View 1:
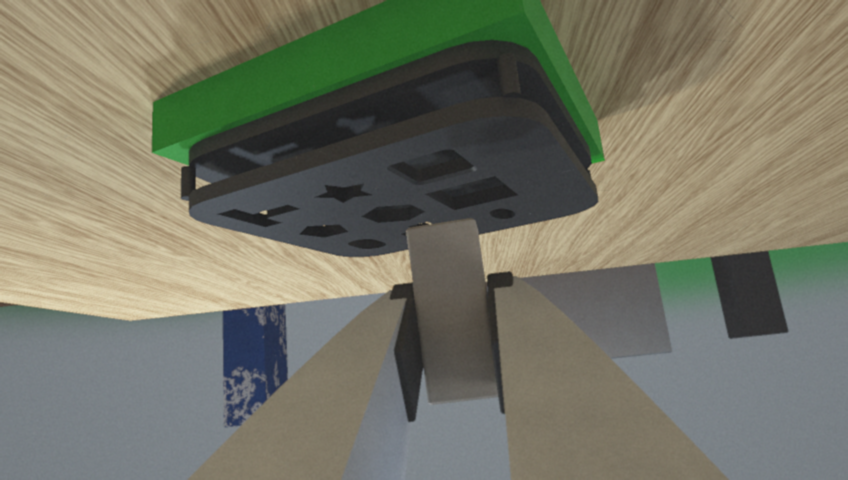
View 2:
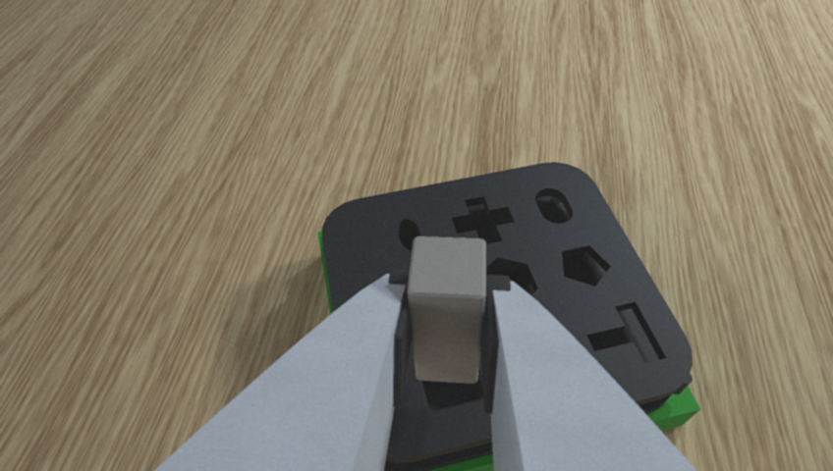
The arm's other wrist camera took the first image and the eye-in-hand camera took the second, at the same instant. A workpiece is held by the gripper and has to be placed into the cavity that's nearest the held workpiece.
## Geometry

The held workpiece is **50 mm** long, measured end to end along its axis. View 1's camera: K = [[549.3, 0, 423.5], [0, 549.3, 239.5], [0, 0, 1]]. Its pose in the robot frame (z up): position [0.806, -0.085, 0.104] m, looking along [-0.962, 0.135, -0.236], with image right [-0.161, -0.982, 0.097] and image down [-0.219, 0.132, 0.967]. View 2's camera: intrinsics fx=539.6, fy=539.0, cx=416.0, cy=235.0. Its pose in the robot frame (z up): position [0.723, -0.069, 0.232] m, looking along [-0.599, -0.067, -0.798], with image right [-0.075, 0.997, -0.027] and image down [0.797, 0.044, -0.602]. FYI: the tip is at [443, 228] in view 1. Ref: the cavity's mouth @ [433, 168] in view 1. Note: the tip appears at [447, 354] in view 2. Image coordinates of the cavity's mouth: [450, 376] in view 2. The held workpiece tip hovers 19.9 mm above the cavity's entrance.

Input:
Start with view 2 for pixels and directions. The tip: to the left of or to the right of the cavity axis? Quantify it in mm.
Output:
Left, 1.2 mm
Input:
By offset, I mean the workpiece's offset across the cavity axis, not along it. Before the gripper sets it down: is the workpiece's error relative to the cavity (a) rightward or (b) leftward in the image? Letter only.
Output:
b
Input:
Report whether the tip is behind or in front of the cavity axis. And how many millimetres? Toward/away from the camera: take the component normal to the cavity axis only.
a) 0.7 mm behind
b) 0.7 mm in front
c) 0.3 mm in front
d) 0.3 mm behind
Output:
b
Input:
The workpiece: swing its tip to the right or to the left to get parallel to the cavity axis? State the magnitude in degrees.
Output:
Left, 1 degree
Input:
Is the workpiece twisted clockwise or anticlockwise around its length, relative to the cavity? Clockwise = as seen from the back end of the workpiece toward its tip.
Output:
Clockwise
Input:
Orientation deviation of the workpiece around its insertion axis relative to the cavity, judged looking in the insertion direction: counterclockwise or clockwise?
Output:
clockwise
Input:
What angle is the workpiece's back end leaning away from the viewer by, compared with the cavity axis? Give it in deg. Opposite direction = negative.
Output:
4
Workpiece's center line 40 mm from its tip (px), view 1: [461, 362]
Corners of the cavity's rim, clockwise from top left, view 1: [387, 167], [449, 149], [476, 169], [418, 185]
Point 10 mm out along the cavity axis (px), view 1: [436, 198]
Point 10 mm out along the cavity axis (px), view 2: [450, 365]
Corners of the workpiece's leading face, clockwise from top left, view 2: [422, 329], [476, 331], [475, 382], [417, 379]
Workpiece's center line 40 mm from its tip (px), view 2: [447, 285]
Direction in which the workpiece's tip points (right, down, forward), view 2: [0.04, 0.65, 0.75]
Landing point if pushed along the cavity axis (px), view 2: [446, 377]
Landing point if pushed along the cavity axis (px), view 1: [436, 167]
